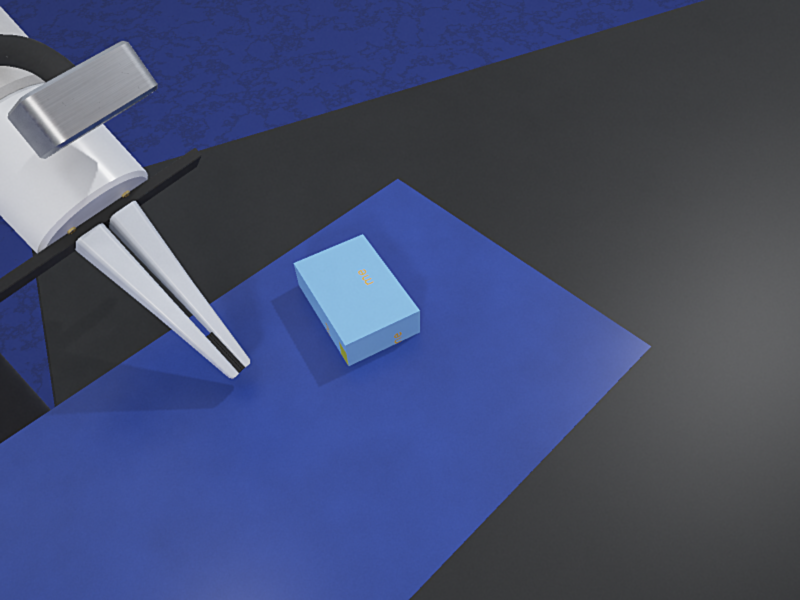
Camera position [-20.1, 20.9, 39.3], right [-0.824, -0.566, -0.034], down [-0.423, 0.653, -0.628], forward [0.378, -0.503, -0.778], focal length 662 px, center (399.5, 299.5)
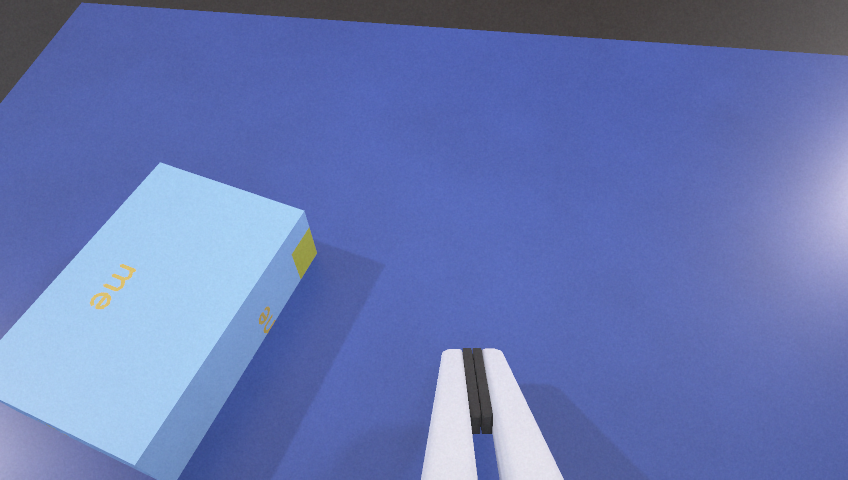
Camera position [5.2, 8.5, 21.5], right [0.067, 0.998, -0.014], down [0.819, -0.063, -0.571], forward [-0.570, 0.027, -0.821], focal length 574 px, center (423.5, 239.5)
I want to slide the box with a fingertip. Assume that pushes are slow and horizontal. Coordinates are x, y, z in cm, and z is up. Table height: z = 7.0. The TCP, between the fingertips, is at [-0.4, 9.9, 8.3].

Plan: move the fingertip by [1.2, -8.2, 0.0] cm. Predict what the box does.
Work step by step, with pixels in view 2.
The push goes from [471, 355] to [120, 429].
In view 2, it goes mostly left.
The center of mass is at [165, 308]. Projected to the push's height, it's at [161, 303].
The push's line passes below the center of mass.
Pushing left, below the center of mass, turns it clockwise.
Answer: It slides, and turns clockwise by about 25° (seen from above).
